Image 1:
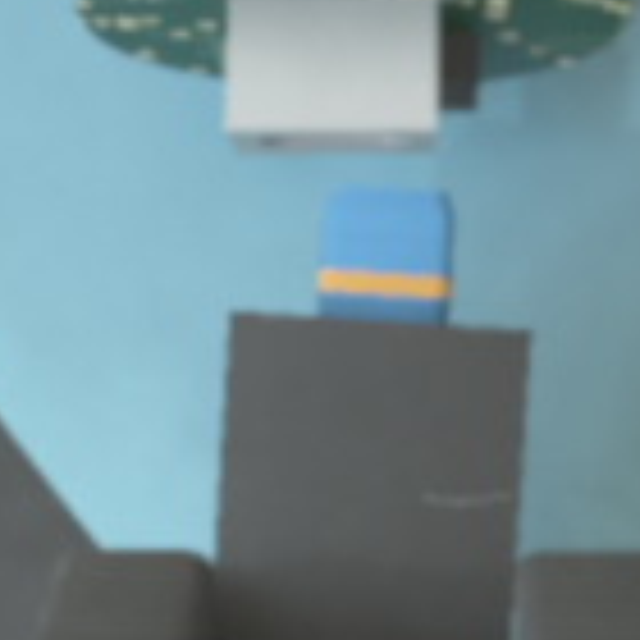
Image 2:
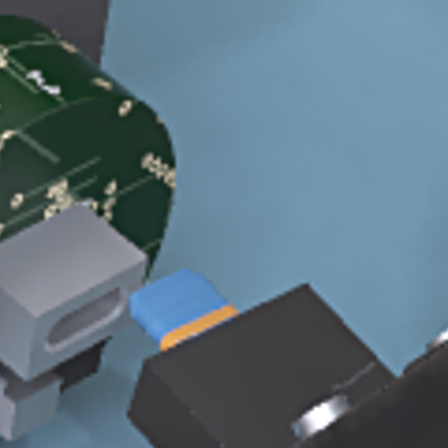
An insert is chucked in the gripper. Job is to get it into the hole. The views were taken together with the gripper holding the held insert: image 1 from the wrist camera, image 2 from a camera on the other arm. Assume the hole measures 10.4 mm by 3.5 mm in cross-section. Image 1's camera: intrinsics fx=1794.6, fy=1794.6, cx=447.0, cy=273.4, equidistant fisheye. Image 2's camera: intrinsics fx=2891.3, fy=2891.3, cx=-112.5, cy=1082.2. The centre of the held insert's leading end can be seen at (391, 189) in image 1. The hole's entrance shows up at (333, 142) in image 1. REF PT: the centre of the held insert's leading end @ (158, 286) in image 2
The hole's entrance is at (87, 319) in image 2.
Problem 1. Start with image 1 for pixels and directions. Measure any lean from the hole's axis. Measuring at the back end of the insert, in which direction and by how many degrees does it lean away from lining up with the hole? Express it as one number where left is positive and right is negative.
+3°
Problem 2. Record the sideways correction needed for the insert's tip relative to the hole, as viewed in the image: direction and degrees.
Left, 3°
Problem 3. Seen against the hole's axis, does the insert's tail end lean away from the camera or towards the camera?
Away
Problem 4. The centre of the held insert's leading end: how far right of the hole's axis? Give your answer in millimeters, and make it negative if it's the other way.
+4
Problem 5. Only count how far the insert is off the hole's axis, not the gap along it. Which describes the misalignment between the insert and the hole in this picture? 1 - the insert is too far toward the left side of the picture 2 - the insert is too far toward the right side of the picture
2
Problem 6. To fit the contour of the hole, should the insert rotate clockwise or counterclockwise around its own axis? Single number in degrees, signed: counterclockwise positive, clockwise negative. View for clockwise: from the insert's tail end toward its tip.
0
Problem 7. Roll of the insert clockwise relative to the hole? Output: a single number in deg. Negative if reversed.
0
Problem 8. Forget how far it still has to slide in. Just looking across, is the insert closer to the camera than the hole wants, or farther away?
closer
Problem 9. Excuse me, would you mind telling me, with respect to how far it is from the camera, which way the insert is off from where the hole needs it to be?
Too near the camera
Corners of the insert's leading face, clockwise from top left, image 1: (336, 184), (445, 191), (445, 194), (338, 187)
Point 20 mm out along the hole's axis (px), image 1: (331, 413)
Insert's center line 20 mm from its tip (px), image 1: (372, 473)
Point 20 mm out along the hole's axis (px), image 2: (225, 434)
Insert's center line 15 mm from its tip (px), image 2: (253, 389)
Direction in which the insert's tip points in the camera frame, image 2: [-0.58, -0.75, 0.32]
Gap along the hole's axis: 5 mm
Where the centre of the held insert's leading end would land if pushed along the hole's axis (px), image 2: (127, 260)
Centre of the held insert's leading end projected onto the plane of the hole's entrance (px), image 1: (391, 126)
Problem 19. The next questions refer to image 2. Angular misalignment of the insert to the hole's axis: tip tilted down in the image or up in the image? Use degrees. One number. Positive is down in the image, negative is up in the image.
-7
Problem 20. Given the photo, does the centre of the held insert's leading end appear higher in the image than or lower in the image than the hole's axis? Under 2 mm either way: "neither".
Higher
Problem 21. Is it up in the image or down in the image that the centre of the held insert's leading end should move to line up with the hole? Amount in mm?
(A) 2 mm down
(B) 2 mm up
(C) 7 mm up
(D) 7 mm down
D
